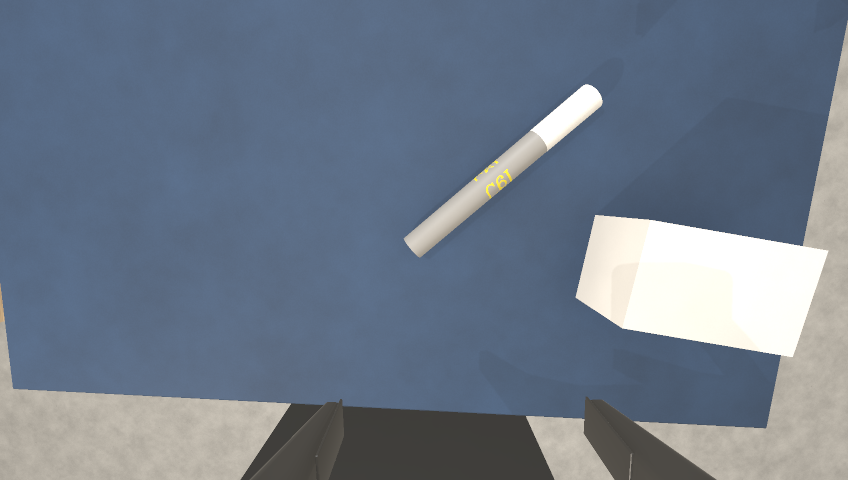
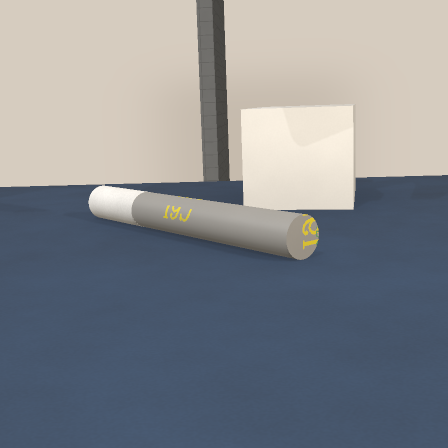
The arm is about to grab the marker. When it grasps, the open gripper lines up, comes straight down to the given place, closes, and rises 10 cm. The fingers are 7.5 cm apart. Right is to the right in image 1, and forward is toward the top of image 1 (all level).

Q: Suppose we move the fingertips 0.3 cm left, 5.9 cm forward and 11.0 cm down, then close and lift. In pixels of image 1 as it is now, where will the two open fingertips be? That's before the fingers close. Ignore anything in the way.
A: [381, 213] and [499, 211]

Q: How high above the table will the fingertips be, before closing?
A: 0.5 cm

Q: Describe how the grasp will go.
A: It's held firmly, and lifts cleanly.
